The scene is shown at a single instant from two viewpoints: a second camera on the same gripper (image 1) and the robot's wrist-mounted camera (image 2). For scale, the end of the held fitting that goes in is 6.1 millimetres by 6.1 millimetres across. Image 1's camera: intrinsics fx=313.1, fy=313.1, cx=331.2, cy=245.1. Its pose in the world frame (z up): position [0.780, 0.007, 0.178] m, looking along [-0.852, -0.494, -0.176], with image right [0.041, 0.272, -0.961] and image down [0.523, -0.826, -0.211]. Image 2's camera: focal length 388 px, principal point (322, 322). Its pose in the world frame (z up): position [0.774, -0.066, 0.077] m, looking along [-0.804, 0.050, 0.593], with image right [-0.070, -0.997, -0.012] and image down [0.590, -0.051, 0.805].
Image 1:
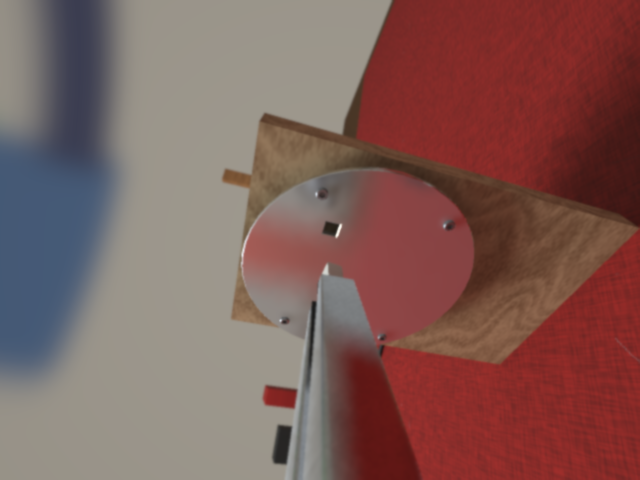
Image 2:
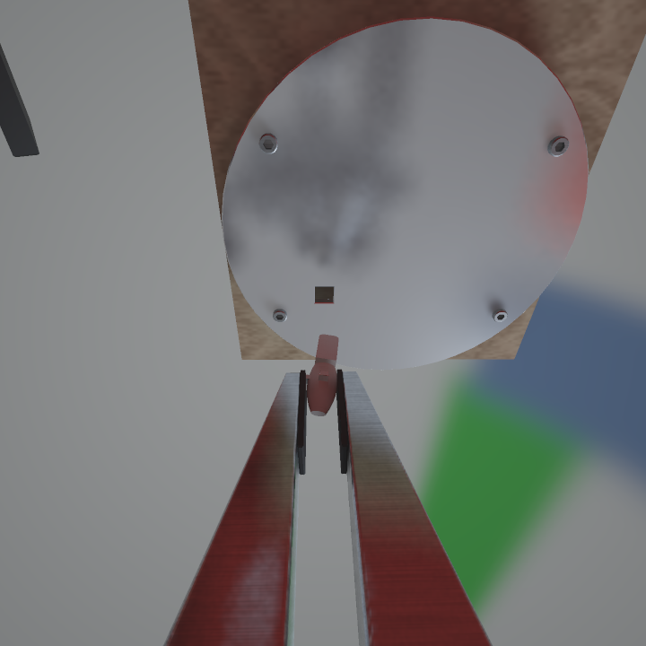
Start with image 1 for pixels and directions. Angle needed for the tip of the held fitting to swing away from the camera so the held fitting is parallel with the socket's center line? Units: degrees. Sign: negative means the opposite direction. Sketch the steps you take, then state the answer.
If it were straight, the held fitting would be seen about 40° from end-on
It's seen about 34° from end-on
Its tail end leans 40 - 34 = 6° nearer to the camera, so its tip points further from the camera
So: -6
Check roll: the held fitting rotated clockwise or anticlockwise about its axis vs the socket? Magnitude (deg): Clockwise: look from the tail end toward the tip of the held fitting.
6° clockwise
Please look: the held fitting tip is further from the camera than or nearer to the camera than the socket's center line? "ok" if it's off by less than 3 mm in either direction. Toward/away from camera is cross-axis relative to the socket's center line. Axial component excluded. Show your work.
Image 1: tip at (331, 267), socket at (331, 229)
Image 2: tip at (328, 339), socket at (324, 295)
Let g be the gap along the axis, d the offset away from image 1's camera, and s the offset to the right in image 1
s ≈ -0.3 mm
In image 1 it looks 15.2 mm out along the axis: 0.55 g + 0.83 d = 15.2
In image 2 it looks 14.2 mm out along the axis: 0.53 g - 0.21 d - 0.82 s = 14.2
Solving: g = 26.6 mm, d = 0.7 mm
So: ok
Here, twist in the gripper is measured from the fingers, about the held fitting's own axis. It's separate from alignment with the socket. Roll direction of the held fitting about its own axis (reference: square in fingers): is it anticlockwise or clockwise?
clockwise
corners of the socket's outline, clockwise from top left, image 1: (326, 221), (340, 225), (336, 236), (322, 233)
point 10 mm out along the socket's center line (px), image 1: (331, 241)
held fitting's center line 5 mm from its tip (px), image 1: (332, 274)
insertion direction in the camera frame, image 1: [-0.02, -0.59, 0.81]
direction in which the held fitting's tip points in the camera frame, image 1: [-0.05, -0.50, 0.87]
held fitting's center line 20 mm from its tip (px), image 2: (322, 385)
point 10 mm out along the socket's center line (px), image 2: (324, 310)
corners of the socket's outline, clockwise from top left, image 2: (315, 287), (333, 287), (333, 302), (315, 302)
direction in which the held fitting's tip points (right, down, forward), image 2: [0.10, -0.59, 0.80]
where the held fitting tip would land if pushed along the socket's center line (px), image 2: (326, 295)
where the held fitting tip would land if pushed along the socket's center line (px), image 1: (330, 230)
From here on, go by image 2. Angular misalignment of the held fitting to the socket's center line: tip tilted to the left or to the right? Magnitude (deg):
7° right
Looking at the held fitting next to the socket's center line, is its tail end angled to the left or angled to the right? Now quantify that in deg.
7° left
